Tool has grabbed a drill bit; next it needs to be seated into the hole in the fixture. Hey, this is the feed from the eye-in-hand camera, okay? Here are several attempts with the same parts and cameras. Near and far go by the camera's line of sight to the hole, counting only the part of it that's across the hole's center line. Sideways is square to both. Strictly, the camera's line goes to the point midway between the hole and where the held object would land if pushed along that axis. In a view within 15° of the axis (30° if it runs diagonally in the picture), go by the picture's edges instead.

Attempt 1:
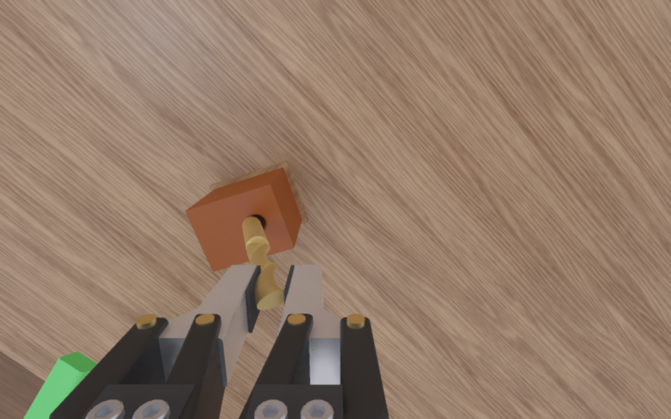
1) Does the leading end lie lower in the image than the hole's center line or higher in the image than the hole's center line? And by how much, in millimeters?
1.9 mm higher
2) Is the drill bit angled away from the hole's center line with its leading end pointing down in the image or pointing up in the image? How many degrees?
6° down
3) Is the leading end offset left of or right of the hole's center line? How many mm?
1.1 mm left
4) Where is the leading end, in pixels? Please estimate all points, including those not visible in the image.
(251, 225)
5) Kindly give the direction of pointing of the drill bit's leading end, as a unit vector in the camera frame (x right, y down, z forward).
[-0.28, -0.18, 0.94]
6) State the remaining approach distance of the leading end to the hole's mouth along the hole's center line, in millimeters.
7.9 mm

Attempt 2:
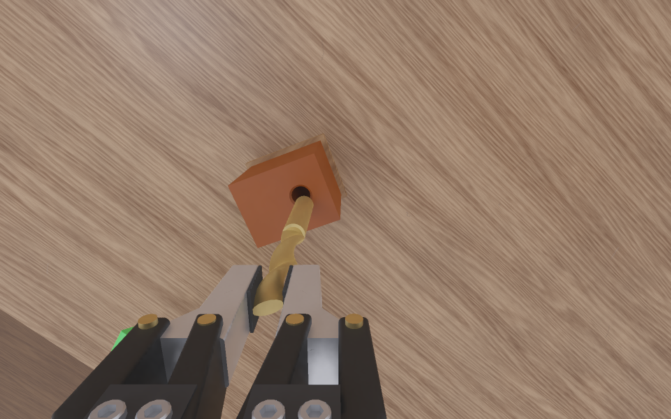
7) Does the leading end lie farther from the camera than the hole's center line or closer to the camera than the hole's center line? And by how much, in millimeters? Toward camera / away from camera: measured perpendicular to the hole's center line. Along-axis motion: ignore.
3.4 mm farther
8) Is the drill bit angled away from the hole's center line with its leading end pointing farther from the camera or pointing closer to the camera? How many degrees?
0°
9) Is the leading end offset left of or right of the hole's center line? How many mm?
3.9 mm right
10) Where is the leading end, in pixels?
(304, 204)
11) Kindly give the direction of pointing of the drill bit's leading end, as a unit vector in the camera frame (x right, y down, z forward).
[0.03, -0.31, 0.95]
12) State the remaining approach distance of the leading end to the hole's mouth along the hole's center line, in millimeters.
2.0 mm

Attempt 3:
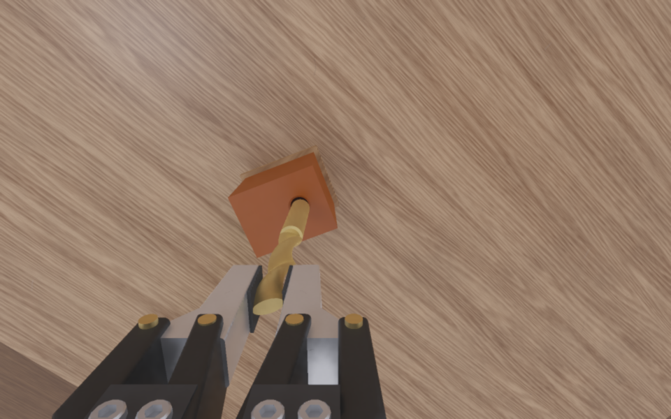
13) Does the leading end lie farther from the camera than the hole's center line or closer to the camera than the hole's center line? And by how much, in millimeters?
1.5 mm closer
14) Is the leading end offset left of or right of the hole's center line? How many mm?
0.9 mm right
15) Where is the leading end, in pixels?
(300, 207)
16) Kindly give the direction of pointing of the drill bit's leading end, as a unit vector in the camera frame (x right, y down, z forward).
[0.00, -0.29, 0.96]
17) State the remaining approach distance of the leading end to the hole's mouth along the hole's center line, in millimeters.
7.7 mm

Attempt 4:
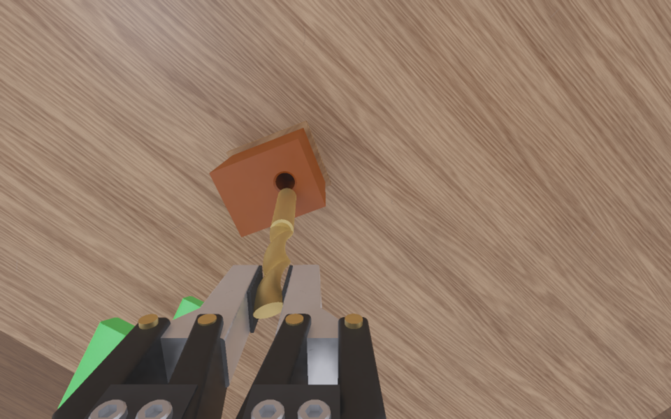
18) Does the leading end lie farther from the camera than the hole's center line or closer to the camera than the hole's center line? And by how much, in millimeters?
7.3 mm farther
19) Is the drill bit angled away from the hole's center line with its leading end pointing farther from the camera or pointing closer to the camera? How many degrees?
1° closer
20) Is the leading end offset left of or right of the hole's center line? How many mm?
4.0 mm right
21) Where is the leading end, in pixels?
(287, 196)
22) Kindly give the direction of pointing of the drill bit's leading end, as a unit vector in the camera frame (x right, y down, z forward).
[-0.07, -0.36, 0.93]
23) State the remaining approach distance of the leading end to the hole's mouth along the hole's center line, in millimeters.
0.8 mm

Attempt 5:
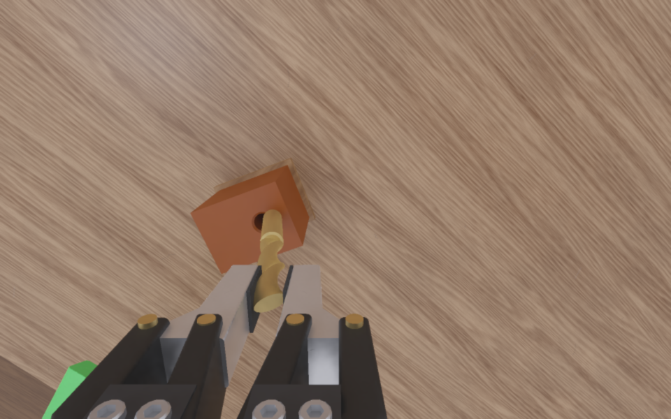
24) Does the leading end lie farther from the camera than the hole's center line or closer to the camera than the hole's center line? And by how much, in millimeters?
6.1 mm closer
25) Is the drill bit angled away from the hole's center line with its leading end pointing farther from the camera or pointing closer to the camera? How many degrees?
8° farther
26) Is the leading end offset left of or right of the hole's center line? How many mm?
3.5 mm right
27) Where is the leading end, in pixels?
(272, 217)
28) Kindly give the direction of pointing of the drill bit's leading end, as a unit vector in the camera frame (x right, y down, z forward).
[-0.16, -0.22, 0.96]
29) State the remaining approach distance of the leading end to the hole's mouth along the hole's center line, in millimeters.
0.9 mm

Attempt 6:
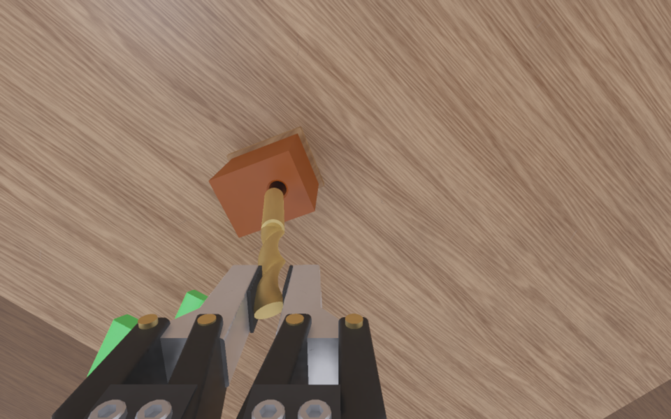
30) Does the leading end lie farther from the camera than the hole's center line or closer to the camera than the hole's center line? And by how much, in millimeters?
3.1 mm closer
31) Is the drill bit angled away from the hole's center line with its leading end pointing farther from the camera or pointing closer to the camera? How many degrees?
4° farther
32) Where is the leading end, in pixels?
(274, 196)
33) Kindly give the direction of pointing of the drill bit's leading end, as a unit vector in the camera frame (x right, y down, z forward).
[-0.14, -0.37, 0.92]
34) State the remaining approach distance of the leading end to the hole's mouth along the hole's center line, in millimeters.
19.5 mm

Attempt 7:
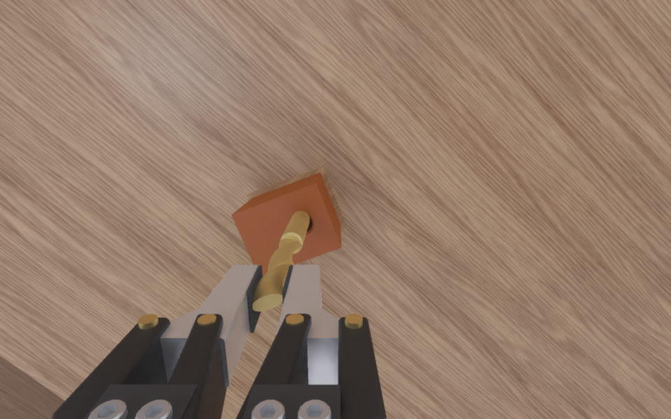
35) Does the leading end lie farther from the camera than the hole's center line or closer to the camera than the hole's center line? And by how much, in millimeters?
3.4 mm closer
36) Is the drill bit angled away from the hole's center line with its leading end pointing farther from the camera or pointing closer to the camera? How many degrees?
0°
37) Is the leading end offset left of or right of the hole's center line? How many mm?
2.3 mm left
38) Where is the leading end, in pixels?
(300, 219)
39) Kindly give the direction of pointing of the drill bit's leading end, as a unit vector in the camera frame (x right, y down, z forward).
[0.00, -0.21, 0.98]
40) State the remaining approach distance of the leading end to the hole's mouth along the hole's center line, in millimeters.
2.1 mm

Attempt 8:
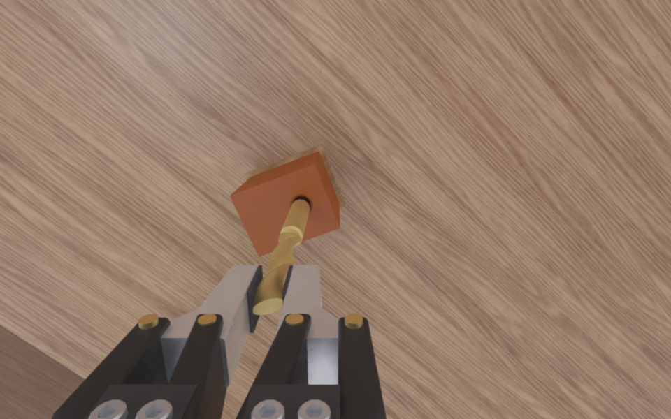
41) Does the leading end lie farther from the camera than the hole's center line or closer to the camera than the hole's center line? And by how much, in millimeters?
0.0 mm
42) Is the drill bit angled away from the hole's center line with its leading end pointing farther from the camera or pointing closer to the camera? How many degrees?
0°
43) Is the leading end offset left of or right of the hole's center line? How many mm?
0.0 mm
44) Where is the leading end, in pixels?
(300, 207)
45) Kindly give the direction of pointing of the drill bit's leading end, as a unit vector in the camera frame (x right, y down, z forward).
[0.00, -0.29, 0.96]
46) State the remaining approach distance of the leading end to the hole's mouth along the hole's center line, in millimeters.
5.1 mm
